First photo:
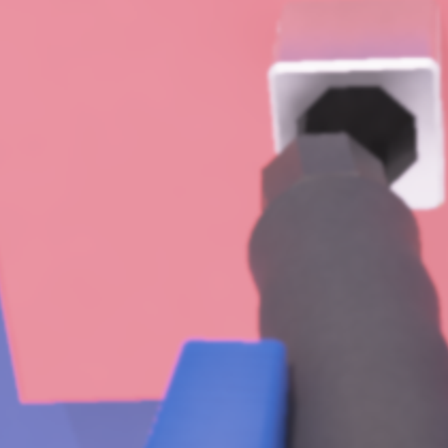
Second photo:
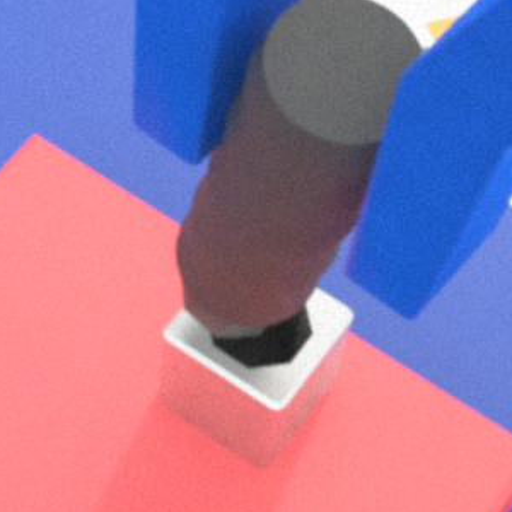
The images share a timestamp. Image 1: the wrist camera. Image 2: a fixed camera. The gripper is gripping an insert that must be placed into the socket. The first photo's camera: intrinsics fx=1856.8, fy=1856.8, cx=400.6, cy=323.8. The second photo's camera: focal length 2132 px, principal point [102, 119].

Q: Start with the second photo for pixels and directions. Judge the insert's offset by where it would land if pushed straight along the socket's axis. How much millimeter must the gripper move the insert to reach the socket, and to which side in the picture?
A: 3.1 mm to the right

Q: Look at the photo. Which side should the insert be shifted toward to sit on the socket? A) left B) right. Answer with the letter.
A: B

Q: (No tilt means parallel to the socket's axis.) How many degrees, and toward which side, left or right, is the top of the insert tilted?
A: 7 degrees, right

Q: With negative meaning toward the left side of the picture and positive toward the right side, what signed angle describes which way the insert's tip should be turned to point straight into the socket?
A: +7°

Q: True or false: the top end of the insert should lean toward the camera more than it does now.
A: False

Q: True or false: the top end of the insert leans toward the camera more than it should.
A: True
